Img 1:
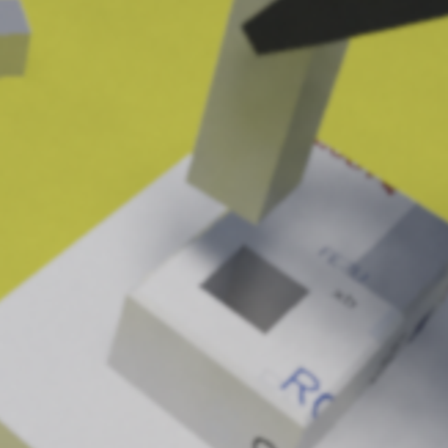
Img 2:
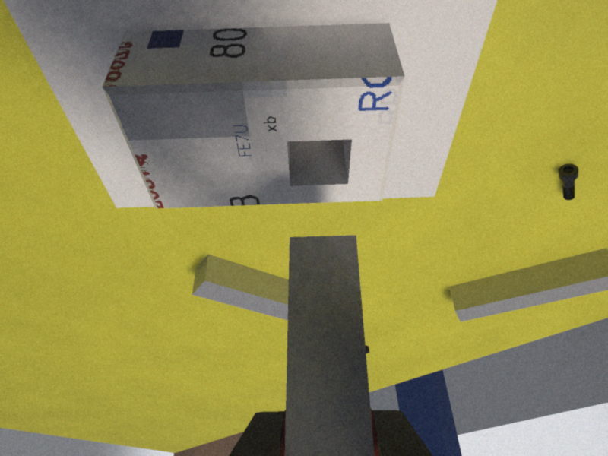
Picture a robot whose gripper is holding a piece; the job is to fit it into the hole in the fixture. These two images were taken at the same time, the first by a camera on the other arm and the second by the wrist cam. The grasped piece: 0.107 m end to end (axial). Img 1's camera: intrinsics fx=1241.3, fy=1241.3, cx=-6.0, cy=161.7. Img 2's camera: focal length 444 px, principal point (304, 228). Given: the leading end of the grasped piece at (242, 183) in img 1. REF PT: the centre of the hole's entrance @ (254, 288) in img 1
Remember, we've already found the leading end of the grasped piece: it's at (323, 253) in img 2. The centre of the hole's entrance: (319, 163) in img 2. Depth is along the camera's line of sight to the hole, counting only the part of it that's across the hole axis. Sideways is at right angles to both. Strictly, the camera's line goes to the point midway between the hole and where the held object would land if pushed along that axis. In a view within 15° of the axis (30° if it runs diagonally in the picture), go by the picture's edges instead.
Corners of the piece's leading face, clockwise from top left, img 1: (184, 182), (230, 144), (300, 184), (256, 225)
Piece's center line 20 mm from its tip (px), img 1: (262, 120)
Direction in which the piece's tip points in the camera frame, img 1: [-0.09, 0.74, 0.66]
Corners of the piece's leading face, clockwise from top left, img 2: (289, 237), (356, 235), (353, 268), (294, 270)
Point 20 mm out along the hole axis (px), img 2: (322, 208)
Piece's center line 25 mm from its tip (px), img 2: (325, 325)
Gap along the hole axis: 29.1 mm
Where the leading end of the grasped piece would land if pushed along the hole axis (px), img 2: (318, 188)
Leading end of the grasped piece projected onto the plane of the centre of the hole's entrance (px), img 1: (215, 260)
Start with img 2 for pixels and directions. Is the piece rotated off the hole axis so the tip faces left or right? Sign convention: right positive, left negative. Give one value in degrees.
1.9
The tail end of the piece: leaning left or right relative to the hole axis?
Left
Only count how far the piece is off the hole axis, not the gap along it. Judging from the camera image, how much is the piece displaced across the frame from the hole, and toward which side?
0.8 mm toward the left
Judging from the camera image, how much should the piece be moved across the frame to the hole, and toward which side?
0.8 mm toward the right
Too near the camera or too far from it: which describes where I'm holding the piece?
Too far from it.
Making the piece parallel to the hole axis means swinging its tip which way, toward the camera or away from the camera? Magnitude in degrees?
2.5° away
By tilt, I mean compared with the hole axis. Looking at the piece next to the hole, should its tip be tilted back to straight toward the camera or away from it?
Its tip should be tilted back away from the camera.
